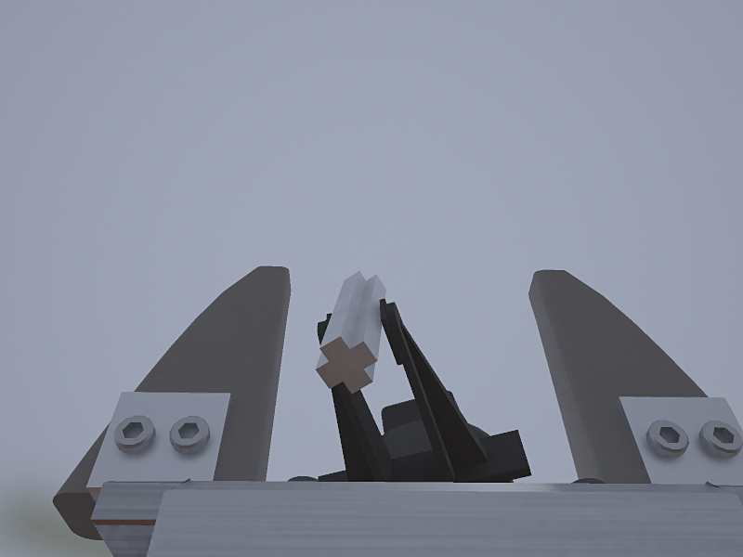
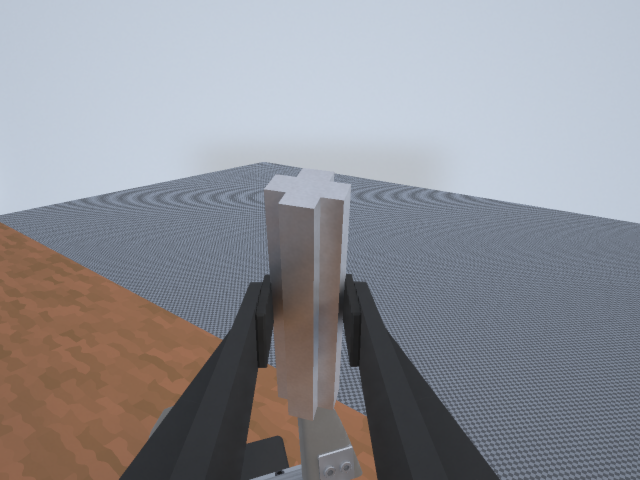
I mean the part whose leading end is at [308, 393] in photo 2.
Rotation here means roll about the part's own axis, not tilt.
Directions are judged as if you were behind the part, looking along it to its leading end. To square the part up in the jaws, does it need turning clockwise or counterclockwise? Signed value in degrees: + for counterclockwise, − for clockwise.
16
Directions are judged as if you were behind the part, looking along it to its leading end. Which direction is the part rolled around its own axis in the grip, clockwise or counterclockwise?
clockwise
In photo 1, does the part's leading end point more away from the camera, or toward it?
toward
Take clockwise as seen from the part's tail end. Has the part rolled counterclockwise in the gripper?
no
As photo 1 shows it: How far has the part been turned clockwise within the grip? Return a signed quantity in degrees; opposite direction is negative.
-16
